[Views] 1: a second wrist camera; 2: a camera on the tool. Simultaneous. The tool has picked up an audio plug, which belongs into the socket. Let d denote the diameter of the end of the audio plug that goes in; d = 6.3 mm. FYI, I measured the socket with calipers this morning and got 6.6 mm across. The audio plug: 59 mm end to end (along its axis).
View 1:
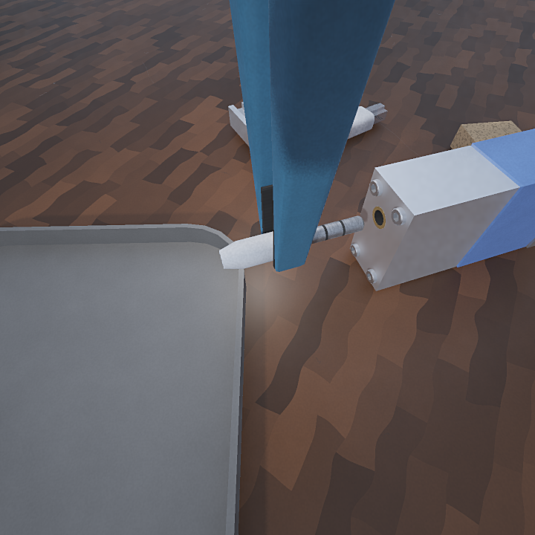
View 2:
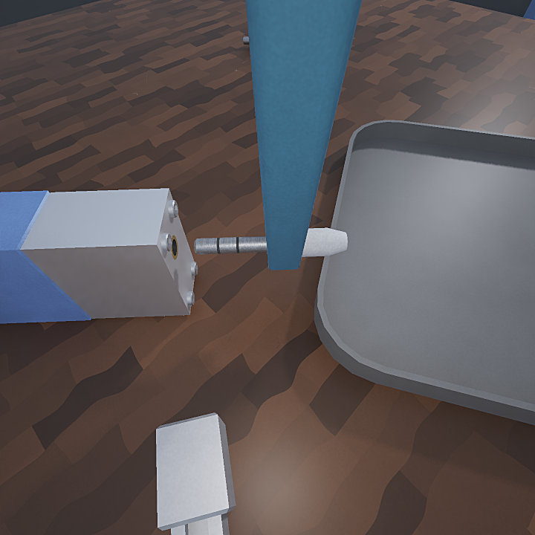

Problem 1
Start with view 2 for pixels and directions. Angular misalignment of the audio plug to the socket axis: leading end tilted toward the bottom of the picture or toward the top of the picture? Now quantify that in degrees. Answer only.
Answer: 0°
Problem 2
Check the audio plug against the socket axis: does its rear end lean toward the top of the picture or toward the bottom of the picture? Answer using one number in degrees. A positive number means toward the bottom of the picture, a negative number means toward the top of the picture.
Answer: 0
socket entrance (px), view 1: [378, 217]
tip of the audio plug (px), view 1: [361, 222]
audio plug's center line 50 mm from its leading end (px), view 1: [245, 253]
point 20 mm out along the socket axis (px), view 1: [335, 229]
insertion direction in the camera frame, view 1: [0.95, -0.26, 0.17]
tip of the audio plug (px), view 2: [195, 246]
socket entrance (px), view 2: [174, 247]
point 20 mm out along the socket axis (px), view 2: [225, 245]
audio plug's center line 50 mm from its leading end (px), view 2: [321, 242]
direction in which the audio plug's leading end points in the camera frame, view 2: [-1.00, 0.04, -0.01]
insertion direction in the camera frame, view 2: [-1.00, 0.04, -0.01]
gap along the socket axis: 8.1 mm
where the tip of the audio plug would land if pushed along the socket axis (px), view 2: [174, 247]
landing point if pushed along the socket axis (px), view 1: [379, 218]
